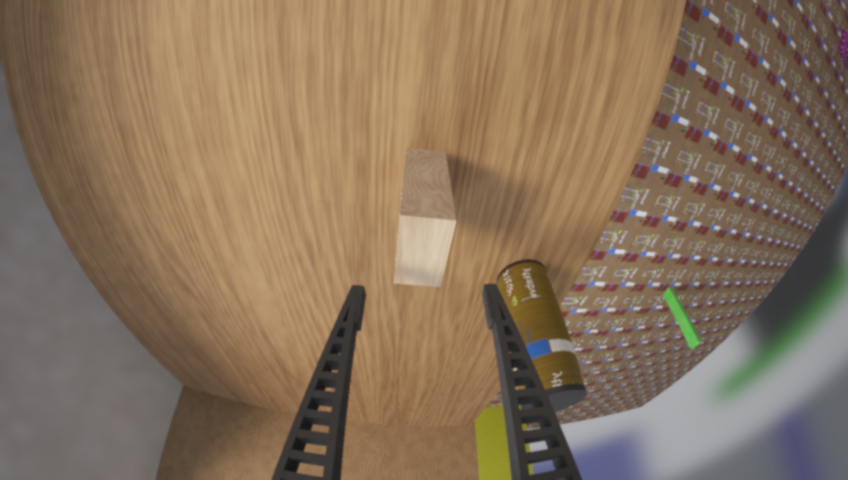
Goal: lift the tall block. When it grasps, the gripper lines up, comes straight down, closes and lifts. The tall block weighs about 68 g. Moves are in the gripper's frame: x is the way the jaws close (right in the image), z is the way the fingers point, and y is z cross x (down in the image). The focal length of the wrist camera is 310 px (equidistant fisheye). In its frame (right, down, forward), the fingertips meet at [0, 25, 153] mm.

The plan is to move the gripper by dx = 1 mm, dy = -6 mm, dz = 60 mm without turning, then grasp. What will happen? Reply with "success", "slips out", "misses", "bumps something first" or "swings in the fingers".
success

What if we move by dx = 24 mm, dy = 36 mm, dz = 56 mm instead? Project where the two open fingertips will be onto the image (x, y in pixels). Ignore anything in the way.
[416, 262] and [498, 261]

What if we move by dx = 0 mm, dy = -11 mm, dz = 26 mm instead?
[368, 239] and [478, 238]

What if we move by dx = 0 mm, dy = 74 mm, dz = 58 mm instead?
[387, 294] and [460, 293]

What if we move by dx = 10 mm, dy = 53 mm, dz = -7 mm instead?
[392, 353] and [487, 351]
